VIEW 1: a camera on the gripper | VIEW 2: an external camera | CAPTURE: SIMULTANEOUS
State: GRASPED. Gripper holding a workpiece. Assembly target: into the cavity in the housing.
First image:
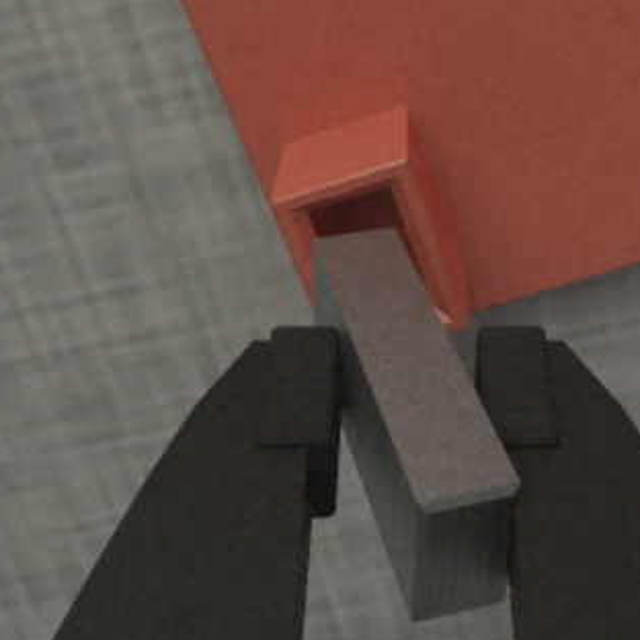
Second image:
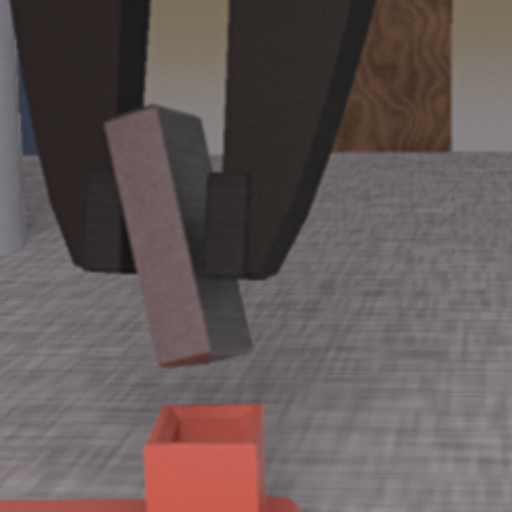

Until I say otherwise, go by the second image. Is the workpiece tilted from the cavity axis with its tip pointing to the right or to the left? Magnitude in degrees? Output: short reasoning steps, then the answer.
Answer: Tip at [207, 360]
30 mm back along its center line: [169, 191]
If it were straight, that would be at [201, 186]
The difference has a component of 32.2 px to the left
At about 5.89 px/mm, that's 32.2 / 5.89 = 5.5 mm
Its tail end leans asin(5.5 / 30) = 11° that way, so its tip points to the right
So: Right, 11°

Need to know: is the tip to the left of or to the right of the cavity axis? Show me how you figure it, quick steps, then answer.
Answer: Tip at [207, 360], cavity at [206, 423]
Gap along the axis ≈ 12.3 mm
Pushed straight in, it lands at [210, 429]
Its miss has a component of 3.6 px to the right
Scale that way ≈ 5.73 px/mm
Offset = 3.6 / 5.73 = 0.6 mm
So: Right

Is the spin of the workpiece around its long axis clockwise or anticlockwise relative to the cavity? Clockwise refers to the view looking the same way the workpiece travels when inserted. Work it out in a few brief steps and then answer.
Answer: Across its tip, its midline runs from [185, 366] to [229, 354]
Matched to the cavity, that would run from [183, 366] to [231, 355]
So it's rolled about 19° clockwise
So: Clockwise

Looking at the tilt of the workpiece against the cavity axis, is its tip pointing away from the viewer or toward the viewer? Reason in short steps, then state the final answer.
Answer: If it were straight, the workpiece would be seen about 76° from end-on
It's seen about 94° from end-on
Its tail end leans 94 - 76 = 18° away from the viewer, so its tip points toward the viewer
So: Toward

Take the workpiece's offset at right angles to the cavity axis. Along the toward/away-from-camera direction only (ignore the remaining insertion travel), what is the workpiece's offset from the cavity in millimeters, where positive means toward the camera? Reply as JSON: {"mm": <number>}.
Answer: {"mm": 4.0}

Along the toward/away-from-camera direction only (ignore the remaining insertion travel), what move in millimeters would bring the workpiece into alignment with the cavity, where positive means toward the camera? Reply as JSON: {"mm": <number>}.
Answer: {"mm": -4.0}
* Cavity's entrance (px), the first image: [372, 266]
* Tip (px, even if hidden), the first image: [351, 286]
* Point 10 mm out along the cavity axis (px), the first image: [370, 302]
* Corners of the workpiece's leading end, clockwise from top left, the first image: [317, 239], [386, 229], [383, 330], [319, 341]
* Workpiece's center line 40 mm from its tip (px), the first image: [454, 532]
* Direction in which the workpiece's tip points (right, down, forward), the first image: [-0.29, -0.59, 0.76]
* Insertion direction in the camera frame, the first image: [0.00, -0.44, 0.90]
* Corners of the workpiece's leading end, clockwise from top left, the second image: [164, 368], [209, 356], [248, 353], [205, 364]
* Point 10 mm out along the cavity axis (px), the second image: [204, 368]
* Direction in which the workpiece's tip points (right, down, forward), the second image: [0.22, 0.97, -0.07]
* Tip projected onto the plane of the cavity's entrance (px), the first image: [355, 244]

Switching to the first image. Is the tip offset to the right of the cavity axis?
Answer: No

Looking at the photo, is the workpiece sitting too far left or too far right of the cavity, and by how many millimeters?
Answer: Too far left, 2.5 mm
